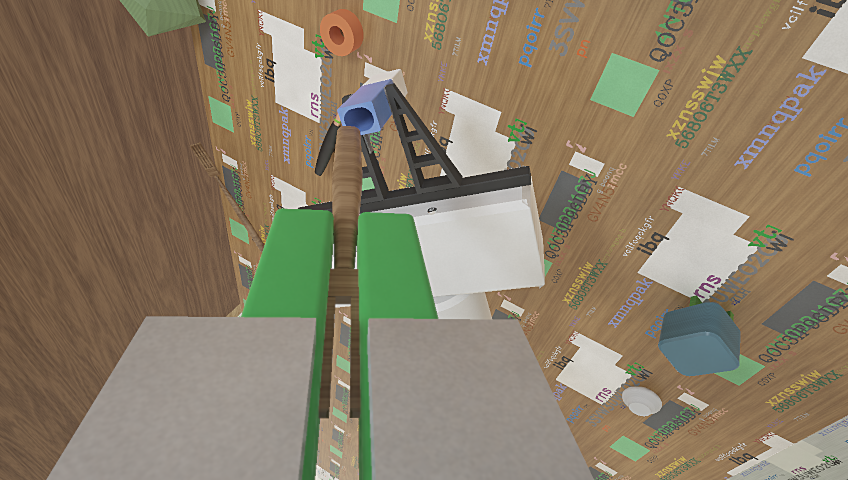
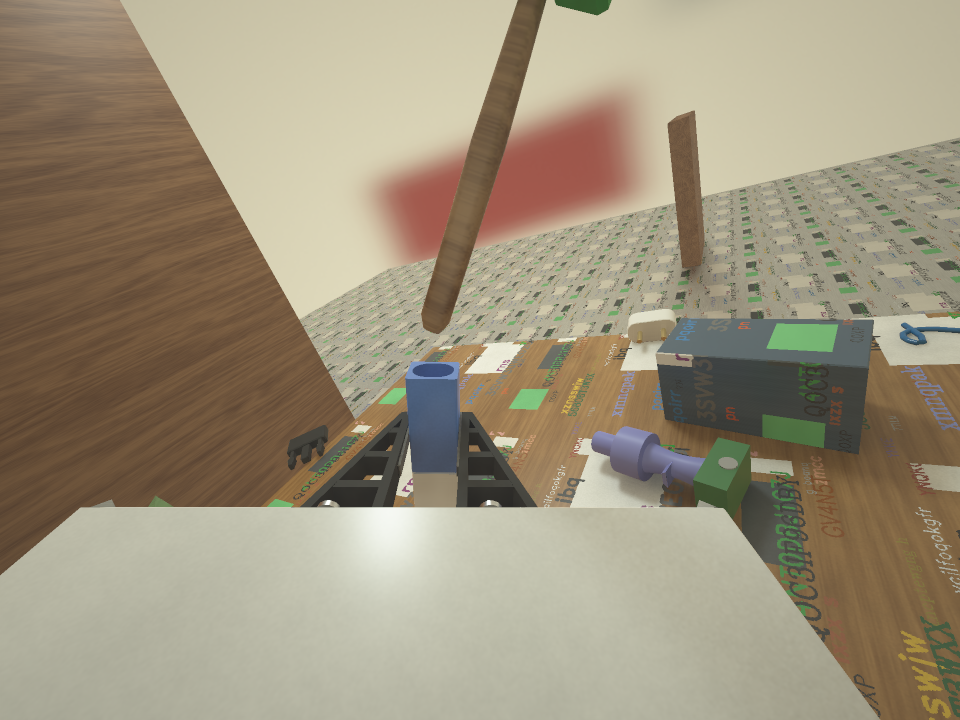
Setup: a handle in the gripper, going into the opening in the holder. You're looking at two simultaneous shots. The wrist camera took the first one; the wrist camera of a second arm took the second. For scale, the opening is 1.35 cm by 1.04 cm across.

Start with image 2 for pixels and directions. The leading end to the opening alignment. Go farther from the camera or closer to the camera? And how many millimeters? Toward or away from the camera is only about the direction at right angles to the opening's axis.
0.0 mm

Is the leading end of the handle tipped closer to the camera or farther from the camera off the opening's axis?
farther

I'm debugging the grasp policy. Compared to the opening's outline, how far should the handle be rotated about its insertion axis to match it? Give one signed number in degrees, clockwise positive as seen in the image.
-21°

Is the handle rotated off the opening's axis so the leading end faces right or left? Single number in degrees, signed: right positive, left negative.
-18

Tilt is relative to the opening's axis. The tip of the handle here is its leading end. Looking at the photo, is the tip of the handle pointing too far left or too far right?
It's pointing too far left.
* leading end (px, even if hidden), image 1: (349, 131)
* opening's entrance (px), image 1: (358, 119)
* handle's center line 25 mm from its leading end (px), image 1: (348, 150)
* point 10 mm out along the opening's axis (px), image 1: (351, 127)
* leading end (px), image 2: (431, 329)
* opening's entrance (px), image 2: (433, 370)
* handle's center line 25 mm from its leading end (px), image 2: (455, 251)
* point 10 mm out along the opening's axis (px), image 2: (432, 341)
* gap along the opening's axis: 13.8 mm
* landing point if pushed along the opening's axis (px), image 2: (433, 370)
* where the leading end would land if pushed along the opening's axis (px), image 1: (358, 119)

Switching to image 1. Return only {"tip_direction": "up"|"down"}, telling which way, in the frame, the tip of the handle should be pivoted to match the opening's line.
{"tip_direction": "up"}
